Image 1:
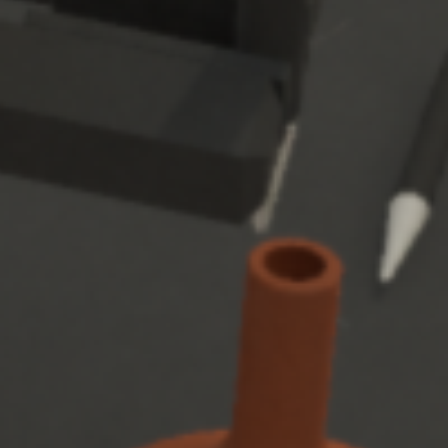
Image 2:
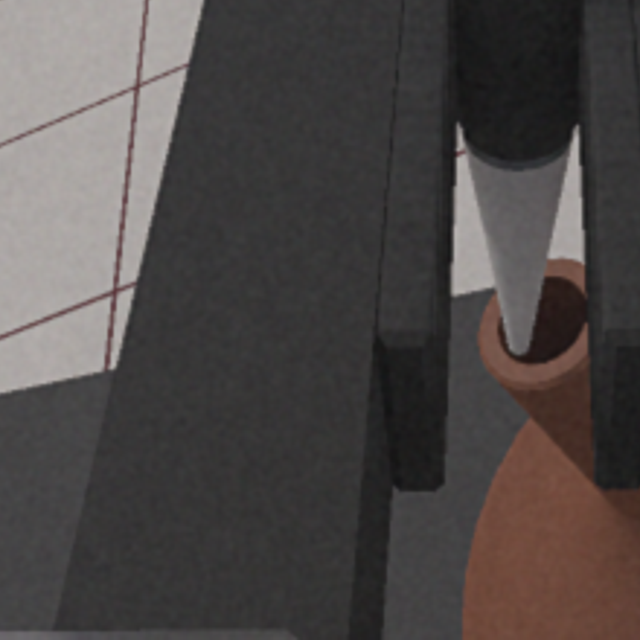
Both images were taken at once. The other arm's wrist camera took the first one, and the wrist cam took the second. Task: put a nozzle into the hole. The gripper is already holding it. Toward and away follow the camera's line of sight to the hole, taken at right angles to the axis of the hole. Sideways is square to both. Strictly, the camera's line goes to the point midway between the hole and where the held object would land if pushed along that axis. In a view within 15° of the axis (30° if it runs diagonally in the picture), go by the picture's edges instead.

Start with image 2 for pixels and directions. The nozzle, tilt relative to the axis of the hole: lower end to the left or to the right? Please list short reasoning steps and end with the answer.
Lower end at (518, 345)
30 mm back along its center line: (517, 32)
If it were straight, that would be at (294, 86)
The difference has a component of 203.0 px to the right
At about 18.3 px/mm, that's 203.0 / 18.3 = 11.1 mm
Its top leans asin(11.1 / 30) = 22° that way, so its lower end points to the left
Answer: left
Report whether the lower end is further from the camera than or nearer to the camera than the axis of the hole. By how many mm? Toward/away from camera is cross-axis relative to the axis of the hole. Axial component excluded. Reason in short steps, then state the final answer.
Image 2: lower end at (518, 345), hole at (542, 319)
Image 1: lower end at (260, 226), hole at (294, 263)
Let g be the gap along the axis, d the offset away from image 2's camera, and s the offset to the right in image 2
s ≈ -2.4 mm
In image 2 it looks -0.3 mm out along the axis: 0.62 g + 0.79 d + 0.01 s = -0.3
In image 1 it looks -4.1 mm across the axis (right is positive): 0.91 d + 0.42 s = -4.1
Solving: g = 3.9 mm, d = -3.4 mm
Answer: 3.4 mm nearer
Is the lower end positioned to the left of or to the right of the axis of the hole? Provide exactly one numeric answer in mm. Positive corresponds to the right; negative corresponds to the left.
-2.4
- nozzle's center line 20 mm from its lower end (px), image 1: (266, 123)
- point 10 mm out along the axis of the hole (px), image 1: (302, 186)
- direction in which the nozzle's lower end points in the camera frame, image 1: [-0.02, 0.52, 0.85]
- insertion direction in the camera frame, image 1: [-0.07, 0.83, 0.56]
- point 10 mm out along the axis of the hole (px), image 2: (482, 247)
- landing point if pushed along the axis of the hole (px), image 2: (541, 371)
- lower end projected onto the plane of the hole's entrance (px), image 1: (258, 255)
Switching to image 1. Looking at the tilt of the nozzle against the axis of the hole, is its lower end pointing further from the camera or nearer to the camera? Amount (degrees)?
24 degrees further
